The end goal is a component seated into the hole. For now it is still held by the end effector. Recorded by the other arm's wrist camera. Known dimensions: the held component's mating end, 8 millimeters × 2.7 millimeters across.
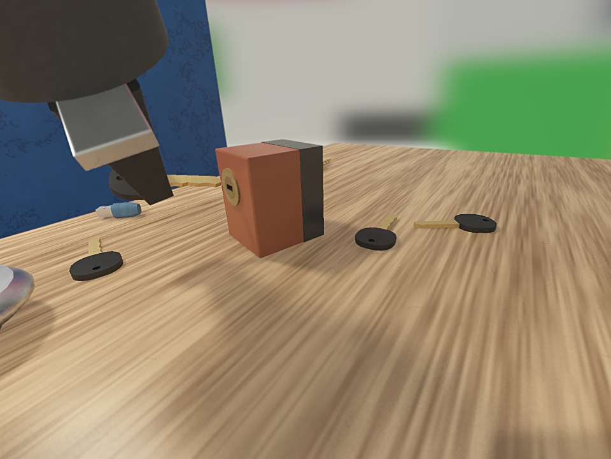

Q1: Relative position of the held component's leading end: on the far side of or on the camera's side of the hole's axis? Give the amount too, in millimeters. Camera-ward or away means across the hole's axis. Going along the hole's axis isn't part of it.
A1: 1 mm to the camera's side
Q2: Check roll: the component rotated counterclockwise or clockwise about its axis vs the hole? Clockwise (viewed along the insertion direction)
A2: Clockwise
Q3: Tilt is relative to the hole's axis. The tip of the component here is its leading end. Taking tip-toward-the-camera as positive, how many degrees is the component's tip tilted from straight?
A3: 14 degrees
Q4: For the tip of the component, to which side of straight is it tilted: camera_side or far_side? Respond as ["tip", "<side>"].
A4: ["tip", "camera_side"]
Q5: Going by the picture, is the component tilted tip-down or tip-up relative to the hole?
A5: tip-down
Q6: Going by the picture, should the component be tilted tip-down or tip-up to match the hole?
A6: tip-up
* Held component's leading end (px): [220, 182]
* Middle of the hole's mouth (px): [229, 187]
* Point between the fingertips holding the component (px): [153, 182]
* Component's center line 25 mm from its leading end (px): [173, 181]
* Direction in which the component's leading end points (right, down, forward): [0.93, -0.04, 0.36]
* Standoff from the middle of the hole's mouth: 5 mm
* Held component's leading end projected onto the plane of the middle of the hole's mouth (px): [228, 181]
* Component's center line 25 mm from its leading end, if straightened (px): [176, 191]
